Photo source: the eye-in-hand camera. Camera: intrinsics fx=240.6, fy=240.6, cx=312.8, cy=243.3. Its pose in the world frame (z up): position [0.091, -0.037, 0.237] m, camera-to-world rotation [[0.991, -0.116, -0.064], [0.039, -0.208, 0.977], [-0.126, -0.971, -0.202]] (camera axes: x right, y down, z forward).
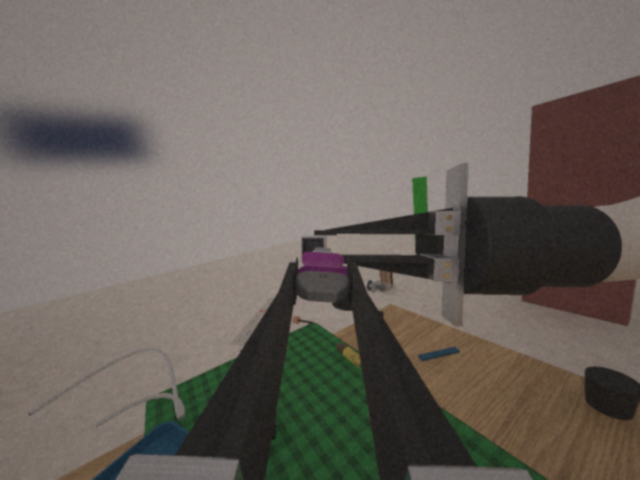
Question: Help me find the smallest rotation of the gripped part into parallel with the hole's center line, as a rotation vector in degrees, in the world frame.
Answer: [-10, 0, 0]
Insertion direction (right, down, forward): [0.06, -0.06, 1.00]
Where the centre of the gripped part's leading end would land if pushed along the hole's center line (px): (322, 250)
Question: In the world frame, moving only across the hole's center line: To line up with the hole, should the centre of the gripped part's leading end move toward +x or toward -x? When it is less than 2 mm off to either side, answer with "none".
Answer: -x
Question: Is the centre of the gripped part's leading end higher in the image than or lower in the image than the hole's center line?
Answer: Lower
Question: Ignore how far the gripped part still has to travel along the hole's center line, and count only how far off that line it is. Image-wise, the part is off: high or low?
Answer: Low
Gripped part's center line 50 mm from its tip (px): (322, 281)
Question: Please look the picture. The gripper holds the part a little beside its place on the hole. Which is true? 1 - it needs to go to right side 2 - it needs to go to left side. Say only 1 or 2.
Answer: 2
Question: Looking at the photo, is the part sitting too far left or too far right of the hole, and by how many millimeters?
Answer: Too far right, 7.3 mm
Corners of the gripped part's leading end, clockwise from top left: (315, 247), (330, 248), (329, 257), (314, 256)
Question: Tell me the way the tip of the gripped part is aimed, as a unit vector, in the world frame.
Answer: [0.00, 1.00, 0.03]
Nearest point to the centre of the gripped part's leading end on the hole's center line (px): (311, 247)
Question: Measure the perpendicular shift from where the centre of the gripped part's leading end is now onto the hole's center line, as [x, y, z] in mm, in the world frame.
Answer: [-6.9, 0.6, 4.0]
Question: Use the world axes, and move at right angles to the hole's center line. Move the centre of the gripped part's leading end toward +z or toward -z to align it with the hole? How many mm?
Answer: +z, 4.0 mm
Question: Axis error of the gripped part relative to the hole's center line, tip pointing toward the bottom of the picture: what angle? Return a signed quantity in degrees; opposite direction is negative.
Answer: -10
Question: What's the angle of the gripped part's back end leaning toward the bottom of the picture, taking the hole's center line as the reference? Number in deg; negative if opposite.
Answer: 10
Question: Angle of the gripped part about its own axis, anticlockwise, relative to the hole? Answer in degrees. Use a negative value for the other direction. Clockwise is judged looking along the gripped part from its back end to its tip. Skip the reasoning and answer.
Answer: -3
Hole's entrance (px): (312, 246)
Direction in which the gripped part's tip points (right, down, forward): [0.04, -0.23, 0.97]
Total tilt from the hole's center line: 10°
